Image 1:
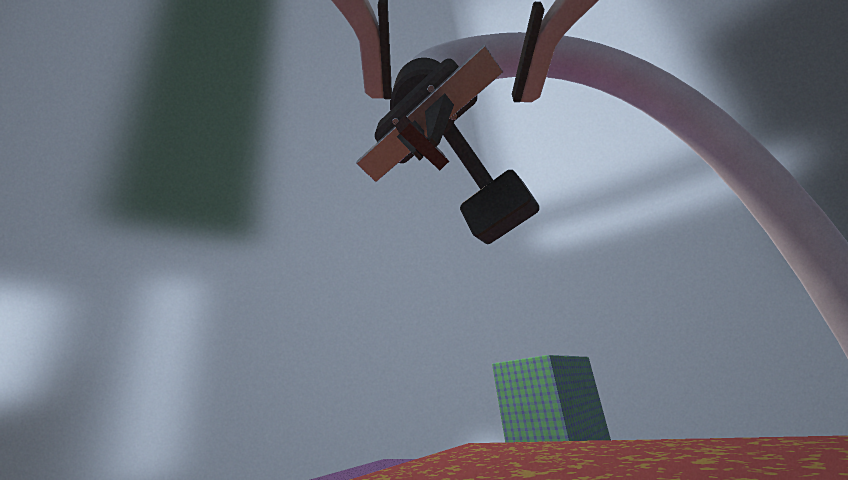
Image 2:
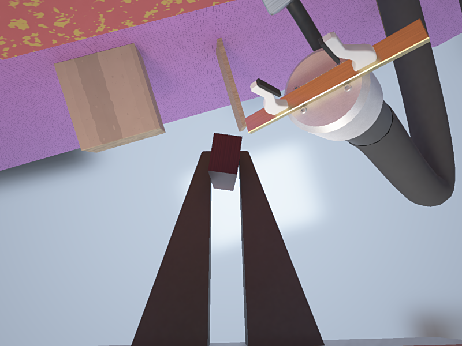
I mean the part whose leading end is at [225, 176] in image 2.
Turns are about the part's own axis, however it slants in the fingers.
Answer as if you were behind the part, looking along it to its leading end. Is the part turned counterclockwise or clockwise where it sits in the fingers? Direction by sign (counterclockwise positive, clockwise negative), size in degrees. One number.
-9
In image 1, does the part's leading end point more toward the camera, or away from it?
Toward
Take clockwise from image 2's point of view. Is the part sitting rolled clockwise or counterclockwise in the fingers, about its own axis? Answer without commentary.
Clockwise
